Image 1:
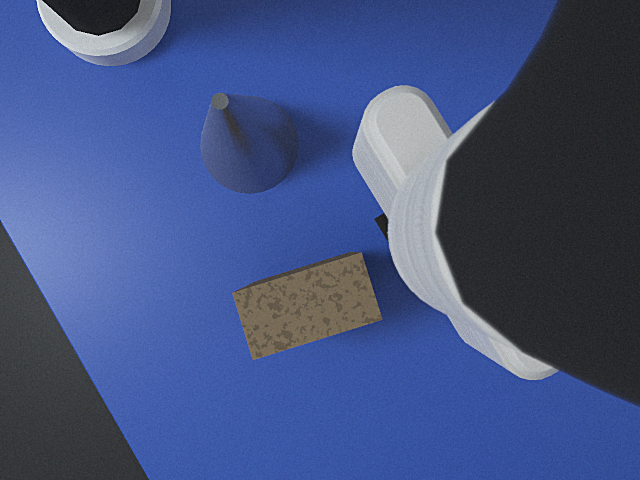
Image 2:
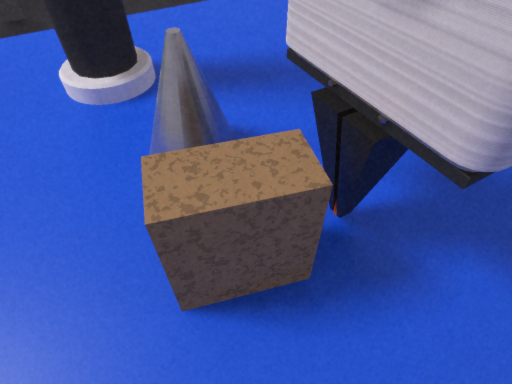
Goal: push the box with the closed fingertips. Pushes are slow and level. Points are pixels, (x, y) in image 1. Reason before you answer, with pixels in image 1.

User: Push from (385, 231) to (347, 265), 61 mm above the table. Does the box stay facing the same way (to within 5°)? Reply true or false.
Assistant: Center of mass: (309, 297)
The line of the push goes through the center of mass.
That leaves almost no lever to turn it.
Answer: true
